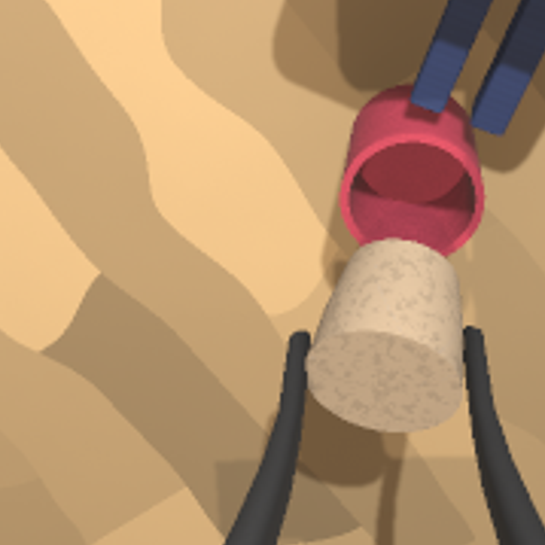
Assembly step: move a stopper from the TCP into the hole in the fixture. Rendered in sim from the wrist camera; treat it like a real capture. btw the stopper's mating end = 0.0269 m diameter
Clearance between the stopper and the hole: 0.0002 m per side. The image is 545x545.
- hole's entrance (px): (412, 200)
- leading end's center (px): (402, 280)
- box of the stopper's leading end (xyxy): [346, 239, 459, 318]
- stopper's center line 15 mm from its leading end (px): (389, 346)
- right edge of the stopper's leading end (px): (459, 287)
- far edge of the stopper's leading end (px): (404, 318)
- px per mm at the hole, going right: 4.7
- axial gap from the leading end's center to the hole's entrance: 12.7 mm
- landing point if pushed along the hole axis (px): (402, 245)
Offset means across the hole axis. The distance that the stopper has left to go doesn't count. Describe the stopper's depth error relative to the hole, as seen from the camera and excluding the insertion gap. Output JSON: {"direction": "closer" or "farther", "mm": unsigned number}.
{"direction": "farther", "mm": 10.7}
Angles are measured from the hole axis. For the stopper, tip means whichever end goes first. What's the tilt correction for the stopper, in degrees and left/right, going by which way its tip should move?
8.0° left
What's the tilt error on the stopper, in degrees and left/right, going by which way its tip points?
8.0° right
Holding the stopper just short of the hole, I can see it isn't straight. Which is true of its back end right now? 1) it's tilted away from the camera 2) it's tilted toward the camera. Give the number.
1
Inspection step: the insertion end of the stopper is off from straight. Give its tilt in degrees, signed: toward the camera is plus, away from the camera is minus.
15.4°
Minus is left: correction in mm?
1.9 mm
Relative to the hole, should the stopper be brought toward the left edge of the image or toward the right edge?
It should be brought toward the right edge.
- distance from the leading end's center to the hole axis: 10.9 mm
